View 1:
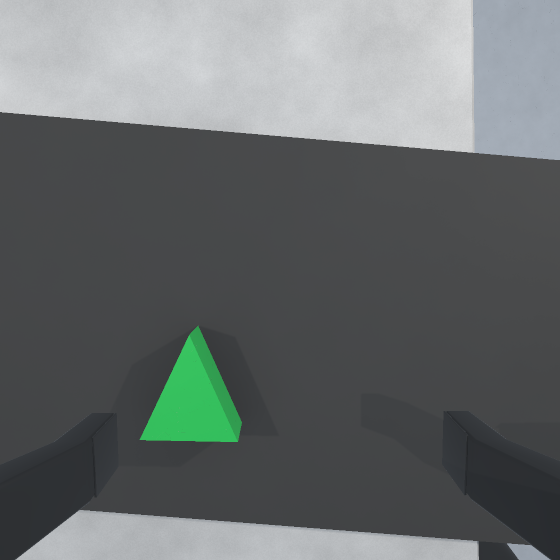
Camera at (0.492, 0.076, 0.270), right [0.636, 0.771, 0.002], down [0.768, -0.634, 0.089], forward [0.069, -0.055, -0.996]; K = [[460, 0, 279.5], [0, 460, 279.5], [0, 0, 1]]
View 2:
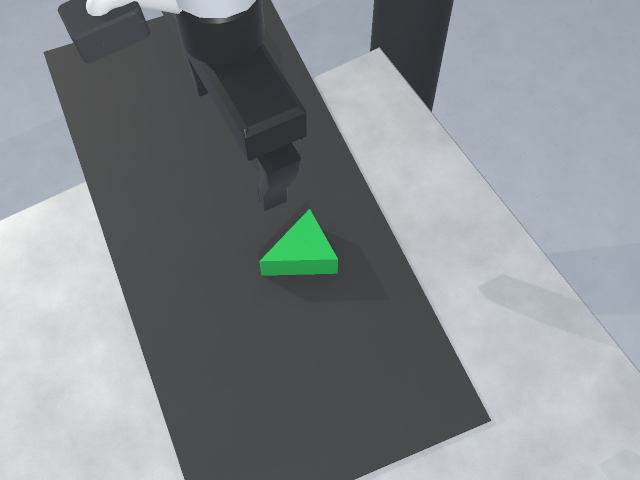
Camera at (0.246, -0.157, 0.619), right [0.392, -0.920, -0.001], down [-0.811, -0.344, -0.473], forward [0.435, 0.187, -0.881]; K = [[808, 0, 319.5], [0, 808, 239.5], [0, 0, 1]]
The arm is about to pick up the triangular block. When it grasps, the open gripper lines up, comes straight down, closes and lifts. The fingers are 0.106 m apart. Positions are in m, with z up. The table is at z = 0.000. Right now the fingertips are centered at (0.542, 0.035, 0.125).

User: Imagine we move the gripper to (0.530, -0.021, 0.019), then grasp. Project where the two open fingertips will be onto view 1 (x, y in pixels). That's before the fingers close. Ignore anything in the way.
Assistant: (93, 402) and (282, 401)

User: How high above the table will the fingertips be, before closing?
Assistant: 0.019 m

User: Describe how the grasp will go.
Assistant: It's held firmly, and lifts cleanly.
